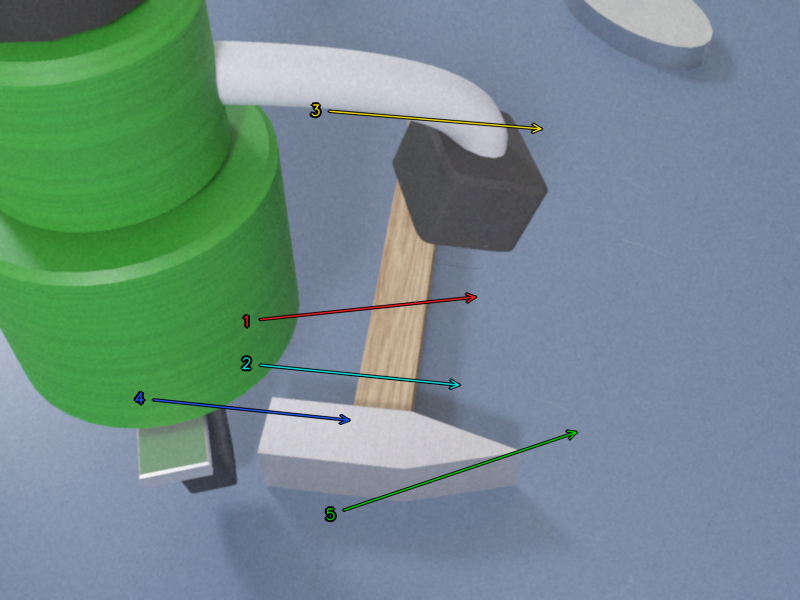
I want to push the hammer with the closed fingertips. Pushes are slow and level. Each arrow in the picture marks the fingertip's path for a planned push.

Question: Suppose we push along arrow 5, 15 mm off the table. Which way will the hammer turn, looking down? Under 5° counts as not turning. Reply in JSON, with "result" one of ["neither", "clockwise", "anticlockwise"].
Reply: {"result": "anticlockwise"}

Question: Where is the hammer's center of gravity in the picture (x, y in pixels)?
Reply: (374, 422)
